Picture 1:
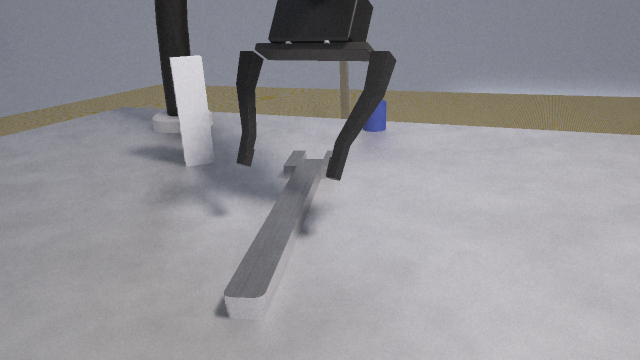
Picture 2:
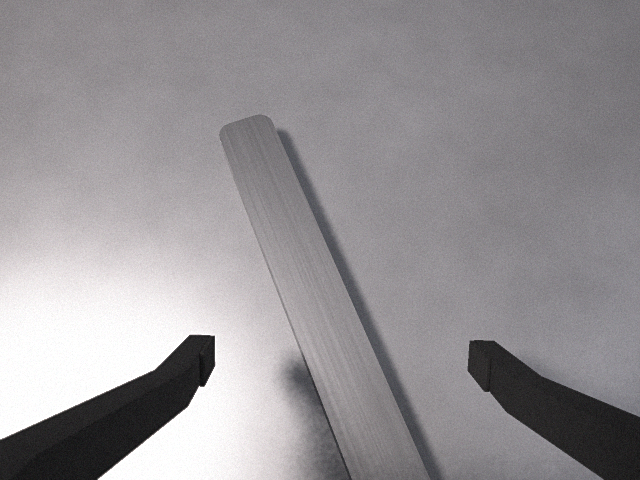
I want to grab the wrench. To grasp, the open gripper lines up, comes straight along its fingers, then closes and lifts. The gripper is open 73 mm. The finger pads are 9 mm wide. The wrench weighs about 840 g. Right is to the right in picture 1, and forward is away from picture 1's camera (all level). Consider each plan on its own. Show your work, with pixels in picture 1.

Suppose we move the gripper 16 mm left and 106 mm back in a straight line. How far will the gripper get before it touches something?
Path of the gripper's tip: [285, 171] to [240, 236]
Height above the table: 48 mm to 48 mm
Nothing is in the way.
Answer: All the way

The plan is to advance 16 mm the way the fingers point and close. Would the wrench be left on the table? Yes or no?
Open fingertips: [242, 185] and [323, 200]
Their height above the table: 34 mm
Way in: clear.
Between the pads: nothing. They close 21 mm short of it.
Answer: Yes

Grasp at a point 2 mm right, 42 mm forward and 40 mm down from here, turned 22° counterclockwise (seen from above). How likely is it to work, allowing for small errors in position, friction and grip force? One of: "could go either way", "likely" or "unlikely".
Open fingertips: [253, 198] and [336, 199]
Their height above the table: 8 mm
Way in: clear.
The fingers overlap it by 9 mm from their tips.
Width at the pads: 23 mm
Once gripped, the pads press on it head-on.
Weight: about 840 g
Center of mass: [295, 200]
The pads can hold that.
Answer: likely

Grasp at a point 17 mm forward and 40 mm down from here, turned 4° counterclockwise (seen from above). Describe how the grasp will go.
Open fingertips: [252, 205] and [331, 218]
Their height above the table: 8 mm
Way in: clear.
The fingers overlap it by 10 mm from their tips.
Width at the pads: 29 mm
Once gripped, the pads press on it about 20° from head-on.
Weight: about 840 g
Center of mass: [295, 200]
That's more twist than the pads can resist.
Answer: It swings in the fingers, since they grip too far from its center of mass.

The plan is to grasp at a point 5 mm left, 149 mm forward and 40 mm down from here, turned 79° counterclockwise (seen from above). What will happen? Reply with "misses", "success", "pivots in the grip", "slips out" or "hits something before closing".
Open fingertips: [268, 171] and [316, 154]
Their height above the table: 8 mm
Way in: clear.
The fingers overlap it by 9 mm from their tips.
Width at the pads: 38 mm
Once gripped, the pads press on it about 25° from head-on.
Weight: about 840 g
Center of mass: [295, 200]
That's more twist than the pads can resist.
Answer: pivots in the grip

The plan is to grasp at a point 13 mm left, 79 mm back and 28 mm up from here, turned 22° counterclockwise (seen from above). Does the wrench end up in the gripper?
Open fingertips: [188, 170] and [313, 170]
Their height above the table: 76 mm
Way in: clear.
Between the pads: nothing. They close 69 mm short of it.
Answer: No.
